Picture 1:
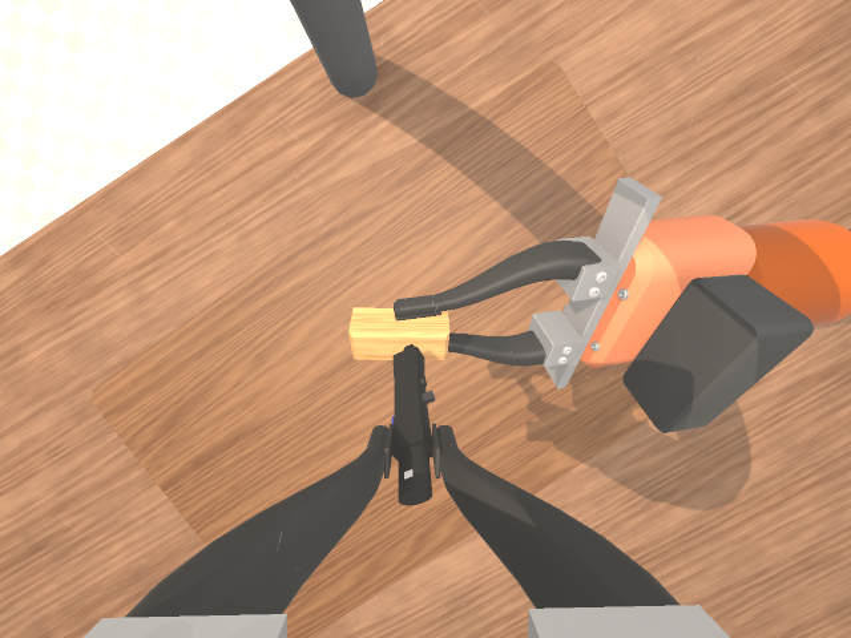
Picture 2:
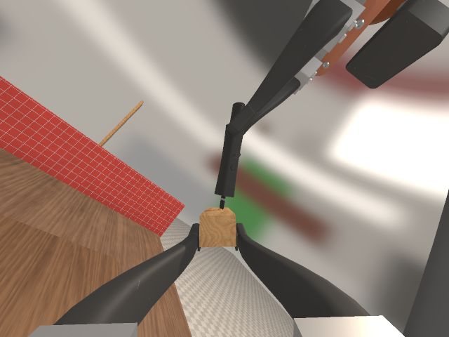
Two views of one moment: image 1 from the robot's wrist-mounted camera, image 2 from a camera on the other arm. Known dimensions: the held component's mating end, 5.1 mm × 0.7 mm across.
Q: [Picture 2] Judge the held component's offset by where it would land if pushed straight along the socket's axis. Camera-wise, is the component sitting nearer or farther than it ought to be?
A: nearer
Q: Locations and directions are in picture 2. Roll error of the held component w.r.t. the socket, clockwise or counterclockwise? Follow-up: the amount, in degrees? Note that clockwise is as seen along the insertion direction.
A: Can't tell exactly from this view: probably between 14.0 degrees counterclockwise and 42.0 degrees counterclockwise. I'd look again from closer, or from another side.
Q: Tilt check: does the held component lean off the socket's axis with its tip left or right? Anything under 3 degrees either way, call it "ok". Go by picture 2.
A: Left
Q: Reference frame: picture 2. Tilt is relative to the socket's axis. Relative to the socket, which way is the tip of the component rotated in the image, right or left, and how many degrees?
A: Left, 9.7 degrees
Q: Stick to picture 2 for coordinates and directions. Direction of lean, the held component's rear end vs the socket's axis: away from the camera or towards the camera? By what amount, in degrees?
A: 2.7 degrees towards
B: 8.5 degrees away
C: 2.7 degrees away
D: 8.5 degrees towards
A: A
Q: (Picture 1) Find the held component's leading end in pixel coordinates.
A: (408, 346)
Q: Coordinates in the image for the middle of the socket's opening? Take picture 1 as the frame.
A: (399, 348)
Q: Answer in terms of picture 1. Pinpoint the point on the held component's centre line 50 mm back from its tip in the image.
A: (413, 450)
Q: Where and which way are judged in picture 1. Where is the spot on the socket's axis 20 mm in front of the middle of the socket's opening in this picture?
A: (397, 387)
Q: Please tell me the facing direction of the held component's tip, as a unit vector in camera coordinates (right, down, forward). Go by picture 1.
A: [-0.07, -0.55, 0.84]
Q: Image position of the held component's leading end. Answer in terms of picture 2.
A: (221, 208)
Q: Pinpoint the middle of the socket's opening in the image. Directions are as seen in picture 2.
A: (218, 209)
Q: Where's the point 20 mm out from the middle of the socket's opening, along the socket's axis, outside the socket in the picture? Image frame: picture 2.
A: (218, 176)
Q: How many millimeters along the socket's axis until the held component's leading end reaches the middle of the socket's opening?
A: 0.4 mm
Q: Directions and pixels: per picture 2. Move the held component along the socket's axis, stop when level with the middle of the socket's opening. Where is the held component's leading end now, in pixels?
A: (221, 209)
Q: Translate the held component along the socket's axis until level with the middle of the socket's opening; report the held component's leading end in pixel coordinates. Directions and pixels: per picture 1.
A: (408, 345)
